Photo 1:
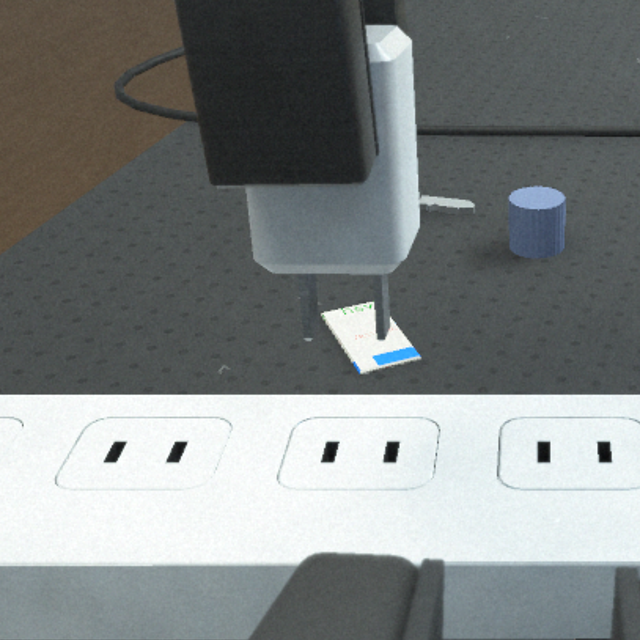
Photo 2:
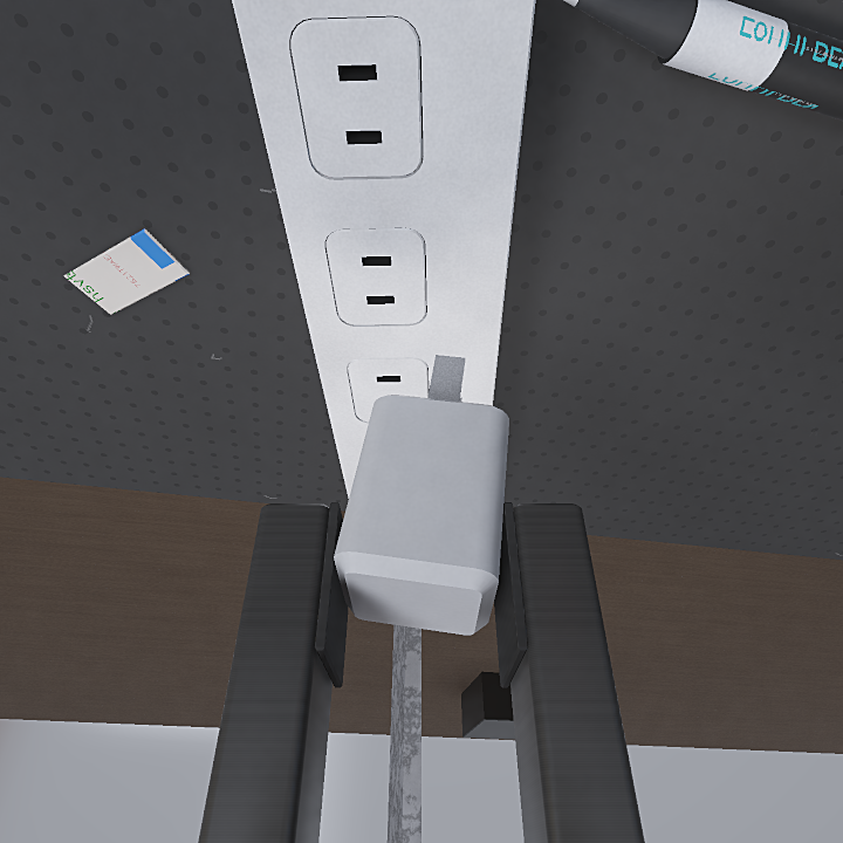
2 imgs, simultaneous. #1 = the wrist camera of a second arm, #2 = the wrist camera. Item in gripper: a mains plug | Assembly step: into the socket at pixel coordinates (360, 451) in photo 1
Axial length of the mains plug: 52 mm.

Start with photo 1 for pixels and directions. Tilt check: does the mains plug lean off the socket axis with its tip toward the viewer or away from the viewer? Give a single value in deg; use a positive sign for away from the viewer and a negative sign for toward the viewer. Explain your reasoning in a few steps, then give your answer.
Tip at (347, 334)
20 mm back along its center line: (339, 225)
If it were straight, that would be at (337, 231)
The difference has a component of 7.2 px away from the viewer
At about 2.54 px/mm, that's 7.2 / 2.54 = 2.8 mm
Its back end leans asin(2.8 / 20) = 8° that way, so its tip points toward the viewer
Final answer: -8
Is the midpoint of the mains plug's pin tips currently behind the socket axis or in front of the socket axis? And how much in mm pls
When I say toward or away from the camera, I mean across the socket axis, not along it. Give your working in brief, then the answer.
Photo 1: tip at (347, 334), socket at (360, 451)
Photo 2: tip at (449, 378), socket at (378, 281)
Let g be the gap along the axis, d the offset away from photo 1's camera, and s the offset to the right in photo 1
s ≈ -0.2 mm
In photo 1 it looks 20.8 mm out along the axis: 0.81 g + 0.59 d = 20.8
In photo 2 it looks 17.0 mm across the axis (right is positive): -0.94 d - 0.33 s = 17.0
Solving: g = 38.8 mm, d = -18.0 mm
Final answer: 18.0 mm in front
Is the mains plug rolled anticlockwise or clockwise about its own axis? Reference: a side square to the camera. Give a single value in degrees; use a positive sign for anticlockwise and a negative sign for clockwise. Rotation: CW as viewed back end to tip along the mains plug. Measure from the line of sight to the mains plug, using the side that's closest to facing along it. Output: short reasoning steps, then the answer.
Across its tip, its midline runs from (307, 334) to (388, 334)
Square to the camera, that would run from (306, 337) to (388, 331)
So it's rolled about 12° clockwise
Final answer: -12
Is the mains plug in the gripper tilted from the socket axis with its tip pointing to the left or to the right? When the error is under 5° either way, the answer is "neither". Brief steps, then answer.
Tip at (347, 334)
20 mm back along its center line: (339, 225)
If it were straight, that would be at (337, 231)
The difference has a component of 2.8 px to the right
At about 6.03 px/mm, that's 2.8 / 6.03 = 0.5 mm
Its back end leans asin(0.5 / 20) = 1° that way, so its tip points to the left
Final answer: neither
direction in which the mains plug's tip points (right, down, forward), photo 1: [0.00, 0.92, 0.40]
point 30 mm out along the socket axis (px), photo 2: (372, 361)
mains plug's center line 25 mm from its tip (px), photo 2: (434, 472)
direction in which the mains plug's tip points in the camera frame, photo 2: [0.15, -0.77, 0.62]
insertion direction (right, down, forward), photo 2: [0.00, -0.78, 0.63]
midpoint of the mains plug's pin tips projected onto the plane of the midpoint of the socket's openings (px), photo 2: (445, 269)
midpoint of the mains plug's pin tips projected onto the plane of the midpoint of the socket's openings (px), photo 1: (365, 506)
